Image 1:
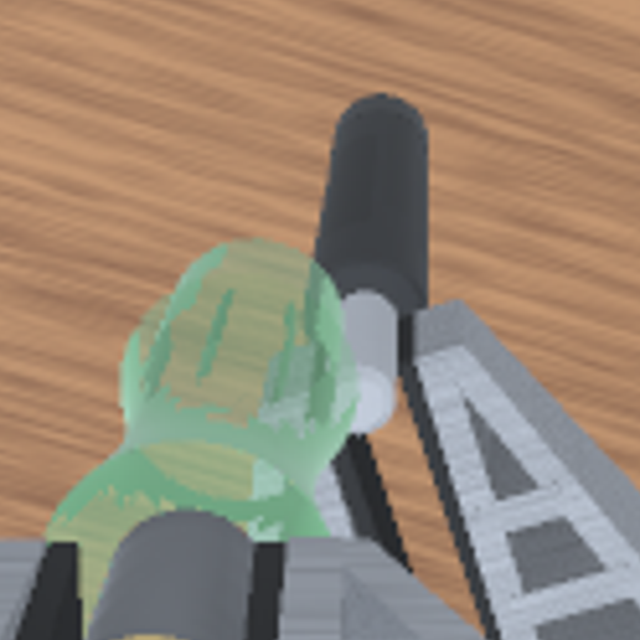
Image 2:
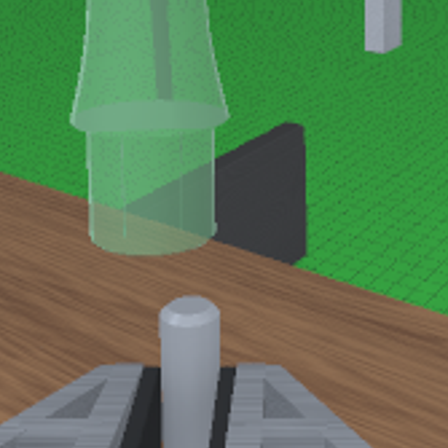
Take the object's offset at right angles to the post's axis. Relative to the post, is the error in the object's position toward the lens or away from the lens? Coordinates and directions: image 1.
Toward the lens
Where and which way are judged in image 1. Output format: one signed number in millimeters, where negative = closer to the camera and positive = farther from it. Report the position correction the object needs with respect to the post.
7
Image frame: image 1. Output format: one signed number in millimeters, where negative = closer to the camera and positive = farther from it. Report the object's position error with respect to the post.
-7
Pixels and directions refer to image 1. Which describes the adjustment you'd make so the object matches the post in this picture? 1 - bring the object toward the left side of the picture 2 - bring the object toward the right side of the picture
2
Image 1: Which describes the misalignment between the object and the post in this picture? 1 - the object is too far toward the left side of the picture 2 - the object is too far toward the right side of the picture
1
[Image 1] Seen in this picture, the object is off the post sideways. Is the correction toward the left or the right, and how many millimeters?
Toward the right, 10 mm
